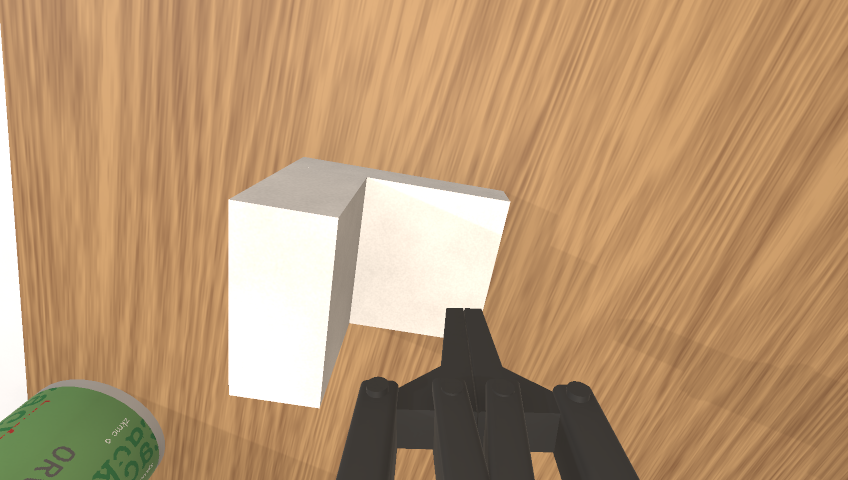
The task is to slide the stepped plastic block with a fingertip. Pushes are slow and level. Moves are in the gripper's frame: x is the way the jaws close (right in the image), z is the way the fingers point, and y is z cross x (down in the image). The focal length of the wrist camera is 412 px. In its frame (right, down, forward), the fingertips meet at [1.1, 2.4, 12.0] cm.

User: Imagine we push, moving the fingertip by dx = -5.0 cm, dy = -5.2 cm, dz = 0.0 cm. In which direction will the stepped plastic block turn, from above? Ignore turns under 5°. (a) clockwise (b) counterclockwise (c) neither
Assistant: b

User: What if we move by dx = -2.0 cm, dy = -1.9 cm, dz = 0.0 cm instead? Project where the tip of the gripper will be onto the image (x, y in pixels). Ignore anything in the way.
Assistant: [394, 260]
